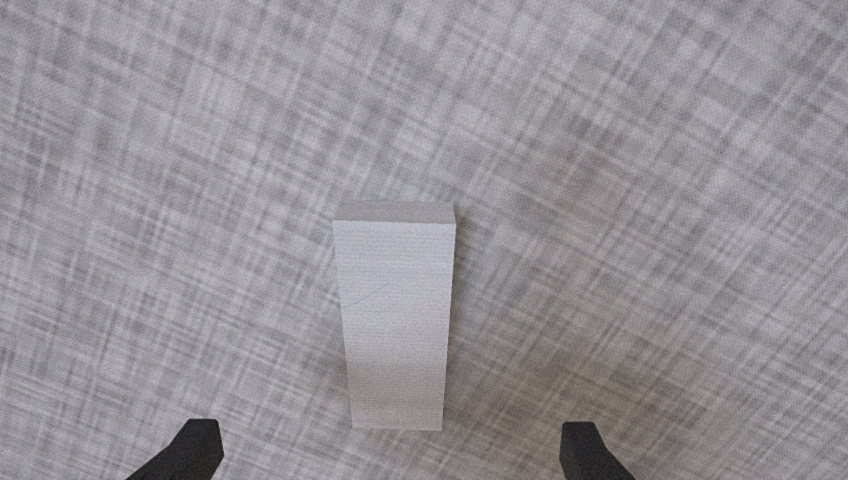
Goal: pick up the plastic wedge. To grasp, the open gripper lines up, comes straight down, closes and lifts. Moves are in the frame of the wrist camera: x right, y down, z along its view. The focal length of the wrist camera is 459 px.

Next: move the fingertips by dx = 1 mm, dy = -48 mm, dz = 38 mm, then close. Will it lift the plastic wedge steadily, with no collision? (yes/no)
yes

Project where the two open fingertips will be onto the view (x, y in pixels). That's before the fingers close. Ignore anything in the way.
(280, 225) and (525, 224)
